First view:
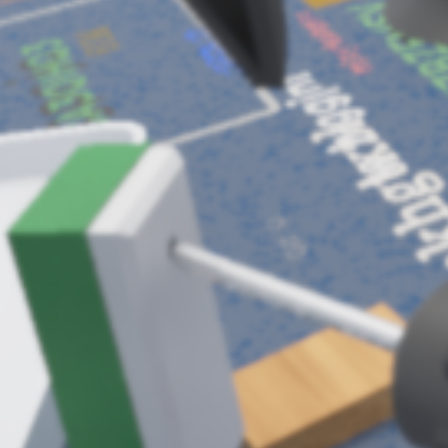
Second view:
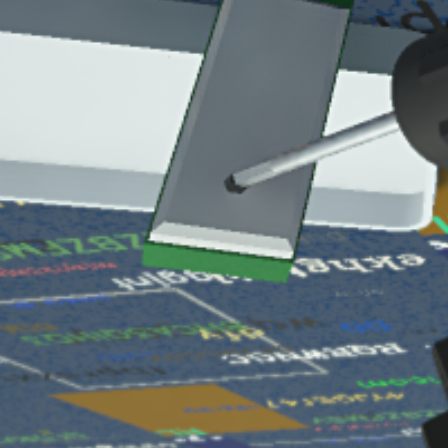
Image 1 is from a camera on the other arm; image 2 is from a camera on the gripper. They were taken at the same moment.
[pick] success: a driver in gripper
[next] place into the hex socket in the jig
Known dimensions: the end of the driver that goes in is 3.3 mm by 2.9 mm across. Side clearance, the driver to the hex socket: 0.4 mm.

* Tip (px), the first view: [179, 255]
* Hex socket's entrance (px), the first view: [173, 249]
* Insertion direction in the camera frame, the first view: [-0.98, 0.04, 0.17]
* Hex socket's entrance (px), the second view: [236, 183]
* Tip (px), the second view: [241, 178]
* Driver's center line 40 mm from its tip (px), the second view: [402, 118]
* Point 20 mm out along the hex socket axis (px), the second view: [249, 134]
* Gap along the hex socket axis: 0.9 mm
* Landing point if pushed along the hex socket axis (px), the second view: [240, 179]
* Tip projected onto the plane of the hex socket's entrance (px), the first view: [173, 255]
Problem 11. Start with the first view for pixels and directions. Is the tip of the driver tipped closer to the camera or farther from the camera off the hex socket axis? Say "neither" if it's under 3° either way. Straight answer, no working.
Farther
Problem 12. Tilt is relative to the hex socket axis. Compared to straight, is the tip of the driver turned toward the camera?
No
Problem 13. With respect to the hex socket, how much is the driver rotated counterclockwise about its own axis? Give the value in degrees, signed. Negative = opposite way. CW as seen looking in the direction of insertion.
0.0
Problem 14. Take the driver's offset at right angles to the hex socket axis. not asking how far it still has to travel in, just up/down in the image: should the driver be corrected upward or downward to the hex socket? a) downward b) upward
b
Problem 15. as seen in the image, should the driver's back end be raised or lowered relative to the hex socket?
it should be raised.
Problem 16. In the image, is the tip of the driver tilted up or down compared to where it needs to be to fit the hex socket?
up
